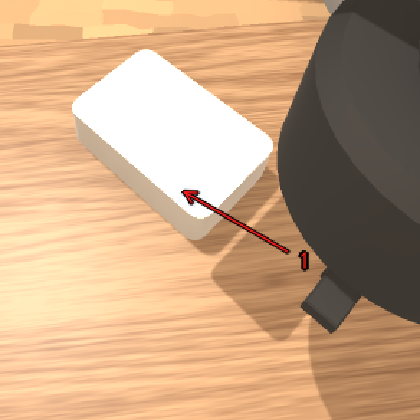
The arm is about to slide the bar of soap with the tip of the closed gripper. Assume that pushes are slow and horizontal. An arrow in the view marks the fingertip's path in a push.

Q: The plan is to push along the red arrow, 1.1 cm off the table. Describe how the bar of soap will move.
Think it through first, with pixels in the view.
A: The push goes from [287, 251] to [184, 192].
In the view, it goes mostly left.
The center of mass is at [168, 138].
The push's line passes below the center of mass.
Pushing left, below the center of mass, turns it clockwise.
Answer: It slides, and turns clockwise by about 10° (seen from above).
